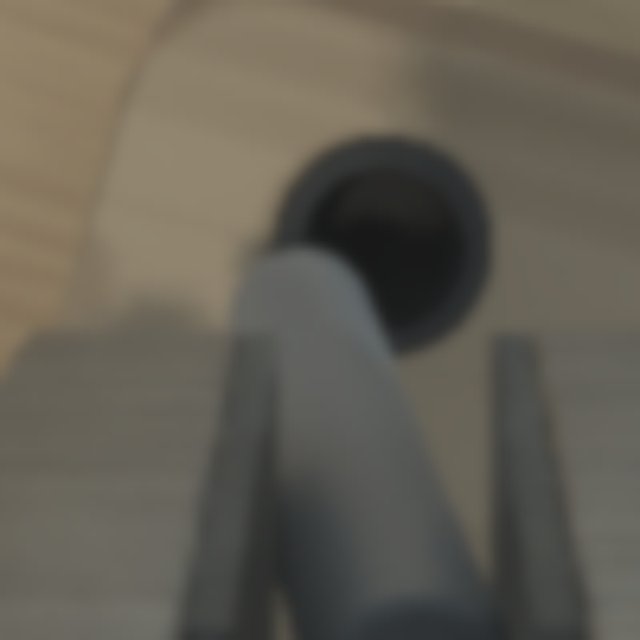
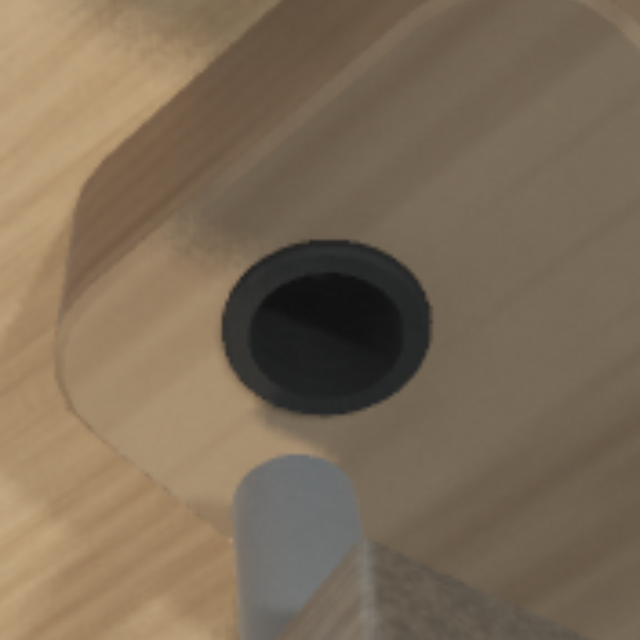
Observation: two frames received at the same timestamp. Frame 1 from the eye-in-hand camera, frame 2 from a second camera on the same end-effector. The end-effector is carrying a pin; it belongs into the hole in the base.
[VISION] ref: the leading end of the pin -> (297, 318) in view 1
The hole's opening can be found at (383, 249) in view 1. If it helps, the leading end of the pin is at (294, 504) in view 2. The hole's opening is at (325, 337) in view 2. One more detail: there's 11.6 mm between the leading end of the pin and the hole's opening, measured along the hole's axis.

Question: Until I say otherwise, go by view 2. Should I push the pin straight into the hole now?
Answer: No. Swing the pin's back end 4° to the left and 7° away from the viewer, pivoting on its leading end. Shift the pin 2.0 mm to the right and 4.3 mm toward the viewer. Then slide it straight in.
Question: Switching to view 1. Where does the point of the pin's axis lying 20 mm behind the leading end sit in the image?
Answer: (338, 451)
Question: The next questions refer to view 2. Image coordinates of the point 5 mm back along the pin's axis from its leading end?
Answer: (298, 550)
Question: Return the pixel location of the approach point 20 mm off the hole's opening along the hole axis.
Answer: (326, 541)
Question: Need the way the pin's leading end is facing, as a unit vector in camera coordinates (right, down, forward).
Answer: [0.05, -0.59, 0.80]
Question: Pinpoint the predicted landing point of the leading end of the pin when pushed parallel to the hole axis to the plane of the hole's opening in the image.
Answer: (295, 391)
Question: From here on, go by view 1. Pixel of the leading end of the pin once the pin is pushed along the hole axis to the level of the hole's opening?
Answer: (304, 258)
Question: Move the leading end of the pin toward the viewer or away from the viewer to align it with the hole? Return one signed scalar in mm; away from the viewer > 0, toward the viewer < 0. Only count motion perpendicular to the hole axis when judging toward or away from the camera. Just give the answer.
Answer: -0.8
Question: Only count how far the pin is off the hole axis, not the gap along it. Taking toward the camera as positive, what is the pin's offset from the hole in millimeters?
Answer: -0.8 mm
